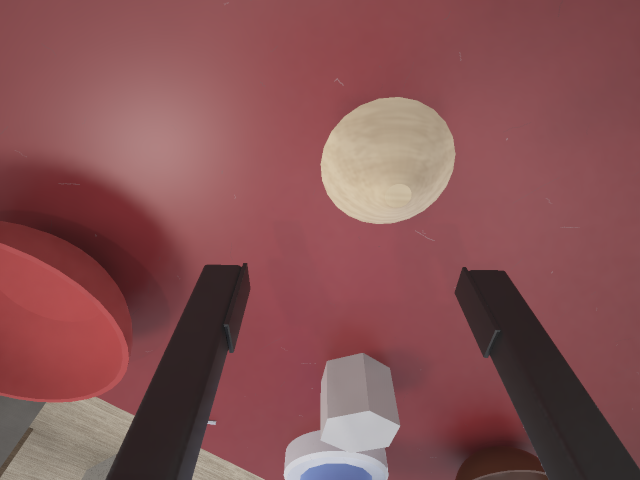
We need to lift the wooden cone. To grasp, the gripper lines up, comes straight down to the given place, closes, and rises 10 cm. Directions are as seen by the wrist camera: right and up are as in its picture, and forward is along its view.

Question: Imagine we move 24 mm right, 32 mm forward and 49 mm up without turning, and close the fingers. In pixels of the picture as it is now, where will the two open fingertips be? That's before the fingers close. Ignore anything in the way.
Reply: [328, 140] and [487, 143]

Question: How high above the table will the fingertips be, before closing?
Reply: 18 mm

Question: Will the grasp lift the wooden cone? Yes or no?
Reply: No

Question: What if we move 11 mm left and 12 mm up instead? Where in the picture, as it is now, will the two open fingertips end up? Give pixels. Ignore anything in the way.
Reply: [210, 235] and [419, 239]

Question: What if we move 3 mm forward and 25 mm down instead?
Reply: [251, 358] and [453, 362]

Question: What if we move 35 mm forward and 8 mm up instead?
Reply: [267, 246] and [422, 249]

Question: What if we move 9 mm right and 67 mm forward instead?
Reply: [296, 261] and [421, 264]
